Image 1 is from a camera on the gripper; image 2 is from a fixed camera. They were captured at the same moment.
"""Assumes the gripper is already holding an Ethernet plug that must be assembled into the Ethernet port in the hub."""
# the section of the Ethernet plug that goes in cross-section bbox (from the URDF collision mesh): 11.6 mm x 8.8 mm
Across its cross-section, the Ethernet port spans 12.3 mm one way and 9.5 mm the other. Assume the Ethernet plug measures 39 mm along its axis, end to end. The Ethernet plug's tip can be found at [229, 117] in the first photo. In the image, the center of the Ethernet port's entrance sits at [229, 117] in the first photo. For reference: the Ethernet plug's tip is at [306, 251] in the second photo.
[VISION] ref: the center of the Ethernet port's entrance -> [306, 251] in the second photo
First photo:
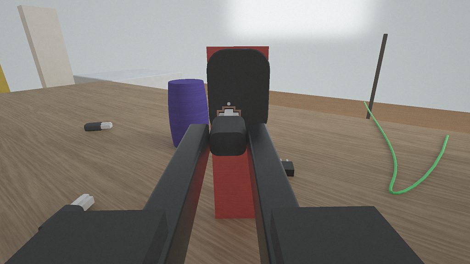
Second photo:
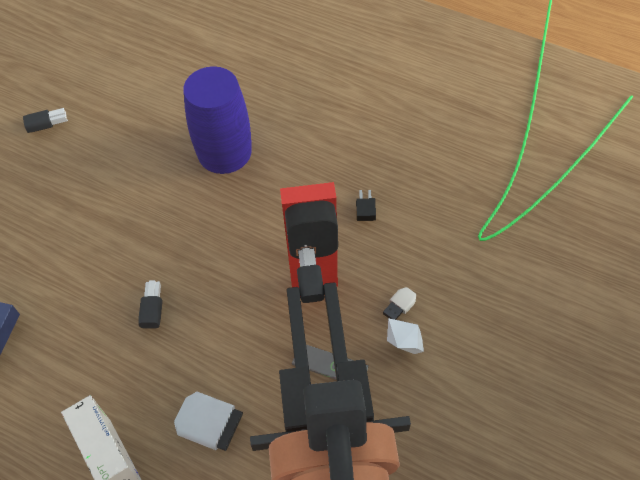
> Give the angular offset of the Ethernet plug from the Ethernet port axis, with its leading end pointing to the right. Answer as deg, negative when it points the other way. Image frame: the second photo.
0

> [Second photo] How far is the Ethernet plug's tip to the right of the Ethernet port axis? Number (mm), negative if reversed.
0.1

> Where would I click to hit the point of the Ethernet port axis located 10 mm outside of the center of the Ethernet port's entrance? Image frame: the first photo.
[228, 122]

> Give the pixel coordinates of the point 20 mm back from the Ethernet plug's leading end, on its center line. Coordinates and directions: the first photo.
[228, 129]

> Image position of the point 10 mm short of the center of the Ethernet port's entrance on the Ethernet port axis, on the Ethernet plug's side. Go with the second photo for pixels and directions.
[307, 263]

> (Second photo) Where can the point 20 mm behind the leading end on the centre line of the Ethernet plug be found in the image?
[309, 275]

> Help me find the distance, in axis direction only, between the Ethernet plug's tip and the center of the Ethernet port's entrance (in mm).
0.2

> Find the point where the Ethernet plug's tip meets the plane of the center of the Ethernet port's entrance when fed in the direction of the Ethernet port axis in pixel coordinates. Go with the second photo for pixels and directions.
[306, 251]

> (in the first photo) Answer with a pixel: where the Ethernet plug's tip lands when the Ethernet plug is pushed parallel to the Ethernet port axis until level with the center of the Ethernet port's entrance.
[229, 117]
